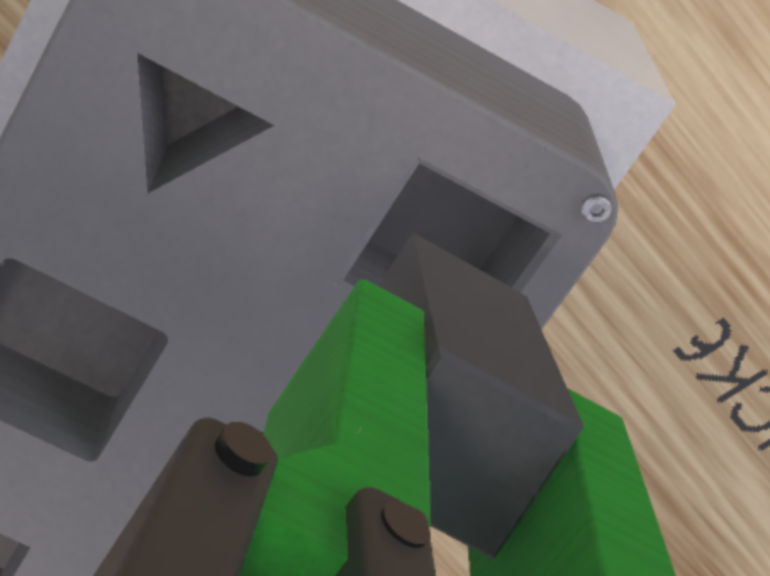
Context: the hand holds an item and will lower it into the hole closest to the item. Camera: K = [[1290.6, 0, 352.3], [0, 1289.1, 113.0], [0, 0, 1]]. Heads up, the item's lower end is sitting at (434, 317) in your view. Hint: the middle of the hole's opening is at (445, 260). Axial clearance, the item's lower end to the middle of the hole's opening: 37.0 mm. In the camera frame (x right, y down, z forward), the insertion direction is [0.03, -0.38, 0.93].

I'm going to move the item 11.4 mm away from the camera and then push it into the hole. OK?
Not yet. Tilt the item's back end 4.1° left and 9.1° away from the camera, pivoting on its tip. Then make that move, and slide it straight in.
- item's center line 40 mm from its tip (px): (466, 455)
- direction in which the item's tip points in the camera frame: [-0.03, -0.22, 0.98]
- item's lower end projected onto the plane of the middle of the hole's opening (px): (428, 200)
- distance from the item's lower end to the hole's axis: 11.7 mm
